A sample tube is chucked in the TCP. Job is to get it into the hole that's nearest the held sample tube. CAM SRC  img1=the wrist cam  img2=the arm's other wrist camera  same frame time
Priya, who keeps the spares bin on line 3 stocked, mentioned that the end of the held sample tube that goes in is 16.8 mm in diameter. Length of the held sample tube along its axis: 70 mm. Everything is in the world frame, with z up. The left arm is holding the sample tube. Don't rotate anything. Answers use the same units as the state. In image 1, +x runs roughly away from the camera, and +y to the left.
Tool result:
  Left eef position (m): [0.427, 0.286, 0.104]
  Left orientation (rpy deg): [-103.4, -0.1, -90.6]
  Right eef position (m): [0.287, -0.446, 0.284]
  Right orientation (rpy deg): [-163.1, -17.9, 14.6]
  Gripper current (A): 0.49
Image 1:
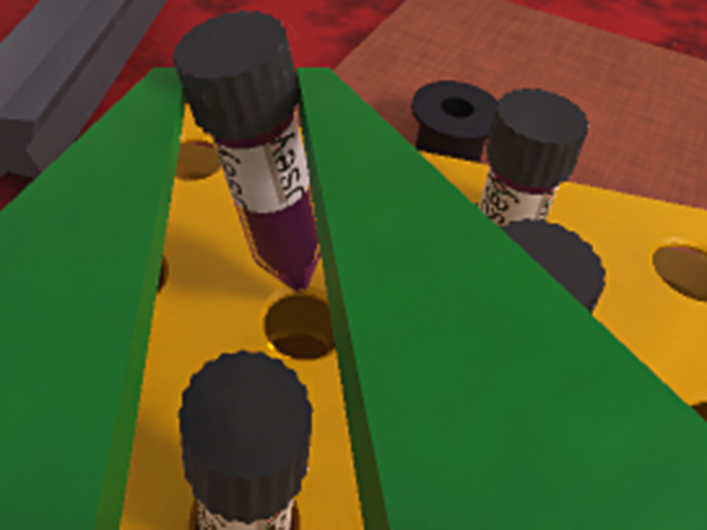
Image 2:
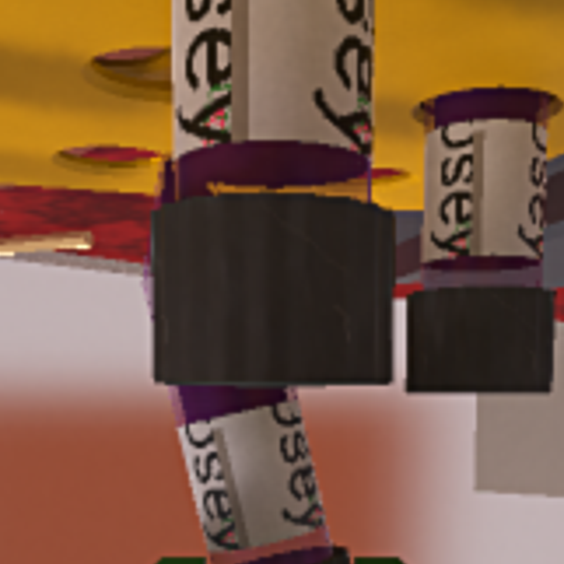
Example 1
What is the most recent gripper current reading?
0.49 A
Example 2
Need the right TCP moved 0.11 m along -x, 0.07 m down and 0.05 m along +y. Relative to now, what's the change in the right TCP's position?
[-0.110, 0.050, -0.070]
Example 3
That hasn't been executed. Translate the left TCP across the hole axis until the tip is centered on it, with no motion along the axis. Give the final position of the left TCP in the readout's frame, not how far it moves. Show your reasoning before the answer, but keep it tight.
Now at [0.427, 0.286, 0.104]
Move by [-0.004, -0.001, 0.000]
x: 0.427 - 0.004 = 0.423
y: 0.286 - 0.001 = 0.285
z: 0.104 + 0.000 = 0.104
Final answer: [0.423, 0.285, 0.104]
